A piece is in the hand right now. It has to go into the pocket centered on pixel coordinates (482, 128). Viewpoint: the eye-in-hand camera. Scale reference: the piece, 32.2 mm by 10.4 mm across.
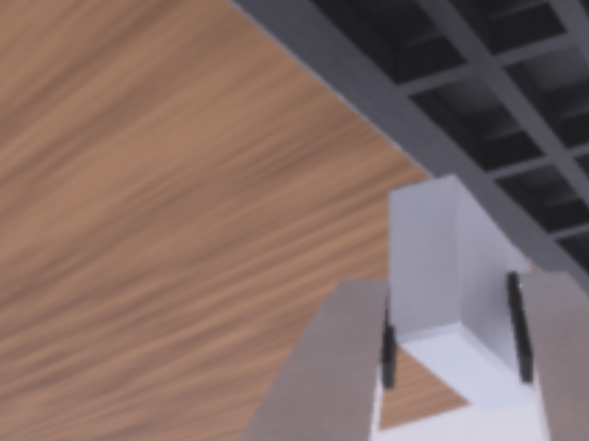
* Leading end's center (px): (464, 227)
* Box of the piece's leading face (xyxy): [397, 173, 523, 272]
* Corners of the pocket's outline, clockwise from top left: (406, 96), (478, 73), (546, 155), (485, 173)
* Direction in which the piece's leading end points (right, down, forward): [-0.03, -0.83, 0.56]
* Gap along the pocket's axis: 1.39 cm
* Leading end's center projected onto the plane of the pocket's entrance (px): (453, 147)
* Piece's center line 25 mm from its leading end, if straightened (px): (486, 381)
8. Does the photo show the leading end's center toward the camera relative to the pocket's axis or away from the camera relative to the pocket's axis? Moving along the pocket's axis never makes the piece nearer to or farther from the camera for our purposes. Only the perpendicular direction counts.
Away
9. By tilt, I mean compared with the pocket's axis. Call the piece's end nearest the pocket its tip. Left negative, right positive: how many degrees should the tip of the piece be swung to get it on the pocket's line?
-5°
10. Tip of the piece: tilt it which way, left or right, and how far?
5° to the left
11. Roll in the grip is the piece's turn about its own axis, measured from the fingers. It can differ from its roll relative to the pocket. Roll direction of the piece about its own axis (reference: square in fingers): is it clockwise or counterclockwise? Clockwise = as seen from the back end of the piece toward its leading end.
Counterclockwise
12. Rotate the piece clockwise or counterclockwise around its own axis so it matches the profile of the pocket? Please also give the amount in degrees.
Clockwise, 1 degree
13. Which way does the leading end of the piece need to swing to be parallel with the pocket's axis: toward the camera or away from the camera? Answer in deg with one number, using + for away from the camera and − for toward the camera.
-9
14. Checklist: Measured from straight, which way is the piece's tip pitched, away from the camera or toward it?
The tip is pitched 9° away from the camera.
